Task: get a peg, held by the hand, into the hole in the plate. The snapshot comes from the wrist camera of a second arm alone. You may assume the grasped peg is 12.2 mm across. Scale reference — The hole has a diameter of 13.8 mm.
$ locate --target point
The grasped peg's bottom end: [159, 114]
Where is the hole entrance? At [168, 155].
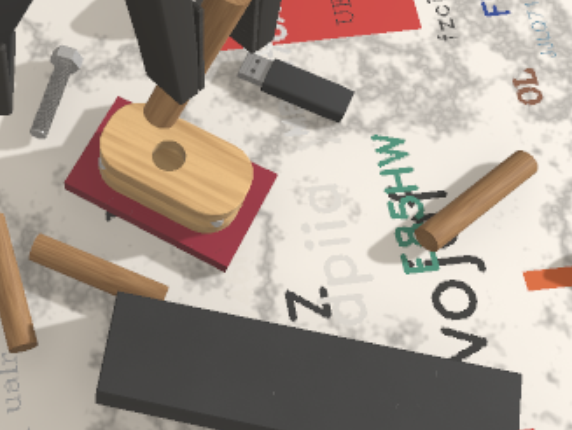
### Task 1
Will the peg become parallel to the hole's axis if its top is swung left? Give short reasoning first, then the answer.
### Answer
Lower end at [159, 114]
50 mm back along its center line: [221, 9]
If it were straight, that would be at [173, 31]
The difference has a component of 43.3 px right
At about 3.41 px/mm, that's 43.3 / 3.41 = 12.7 mm
Its top leans asin(12.7 / 50) = 15° that way, so its lower end points left
Answer: Yes
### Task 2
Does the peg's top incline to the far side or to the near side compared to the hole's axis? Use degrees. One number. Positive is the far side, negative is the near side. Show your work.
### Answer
Lower end at [159, 114]
50 mm back along its center line: [221, 9]
If it were straight, that would be at [173, 31]
The difference has a component of 36.9 px to the far side
At about 2.92 px/mm, that's 36.9 / 2.92 = 12.6 mm
Its top leans asin(12.6 / 50) = 15° that way, so its lower end points to the near side
Answer: 15
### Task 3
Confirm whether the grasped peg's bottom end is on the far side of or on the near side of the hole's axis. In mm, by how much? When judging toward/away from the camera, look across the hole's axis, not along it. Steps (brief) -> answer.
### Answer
Lower end at [159, 114], hole at [168, 155]
Gap along the axis ≈ 46.7 mm
Pushed straight in, it lands at [150, 171]
Its miss has a component of 18.3 px to the near side
Scale that way ≈ 2.27 px/mm
Offset = 18.3 / 2.27 = 8.1 mm
Answer: Near side, 8.1 mm
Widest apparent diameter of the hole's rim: 34 px
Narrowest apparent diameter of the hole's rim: 31 px
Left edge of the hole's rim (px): [152, 152]
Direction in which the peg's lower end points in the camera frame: [-0.28, 0.48, 0.83]
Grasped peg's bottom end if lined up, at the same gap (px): [181, 97]
